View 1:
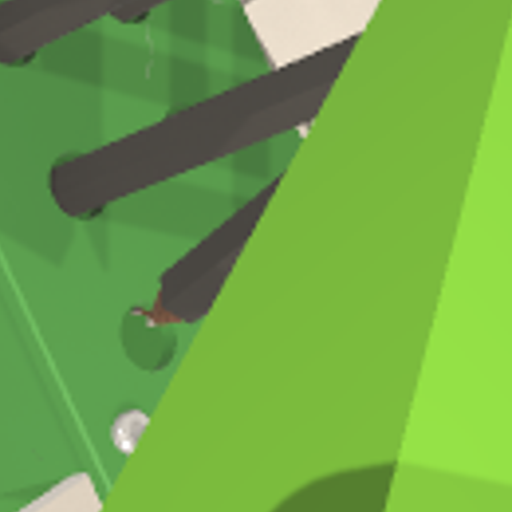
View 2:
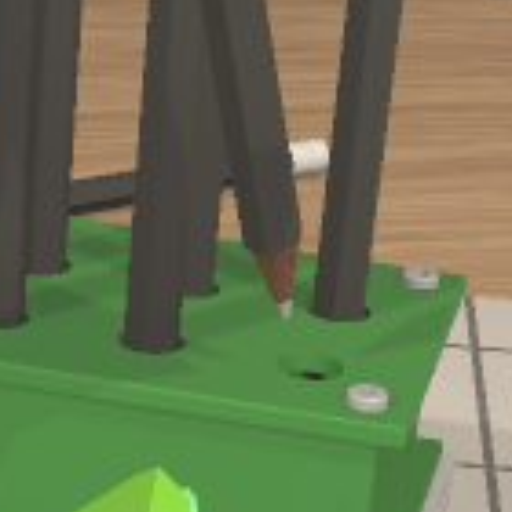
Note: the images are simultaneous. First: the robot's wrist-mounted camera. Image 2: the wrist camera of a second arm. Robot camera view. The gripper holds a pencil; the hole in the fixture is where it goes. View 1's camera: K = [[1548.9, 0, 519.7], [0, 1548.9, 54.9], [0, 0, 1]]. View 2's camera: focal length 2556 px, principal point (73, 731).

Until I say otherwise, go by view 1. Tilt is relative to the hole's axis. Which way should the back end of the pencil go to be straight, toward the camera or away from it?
Away from the camera, by 13°.
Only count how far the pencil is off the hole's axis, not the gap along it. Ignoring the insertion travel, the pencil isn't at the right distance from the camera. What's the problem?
It's too close to the camera.
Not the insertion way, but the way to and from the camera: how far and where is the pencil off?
6.2 mm too close to the camera
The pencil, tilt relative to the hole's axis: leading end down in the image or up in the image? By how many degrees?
10° down
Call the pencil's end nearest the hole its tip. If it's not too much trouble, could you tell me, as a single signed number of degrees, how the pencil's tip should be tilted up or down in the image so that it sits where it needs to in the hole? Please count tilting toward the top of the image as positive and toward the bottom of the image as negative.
+10°
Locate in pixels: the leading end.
(149, 323)
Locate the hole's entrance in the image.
(149, 336)
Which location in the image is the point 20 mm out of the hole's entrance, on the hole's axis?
(267, 297)
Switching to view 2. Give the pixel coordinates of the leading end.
(286, 317)
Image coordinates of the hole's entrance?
(309, 365)
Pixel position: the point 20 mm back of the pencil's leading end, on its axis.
(259, 159)
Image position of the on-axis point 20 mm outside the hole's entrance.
(328, 202)
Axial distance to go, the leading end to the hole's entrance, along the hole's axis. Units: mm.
7.8 mm
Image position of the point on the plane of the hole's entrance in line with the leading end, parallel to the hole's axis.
(279, 380)
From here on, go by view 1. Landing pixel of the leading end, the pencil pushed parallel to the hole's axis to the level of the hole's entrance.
(104, 337)
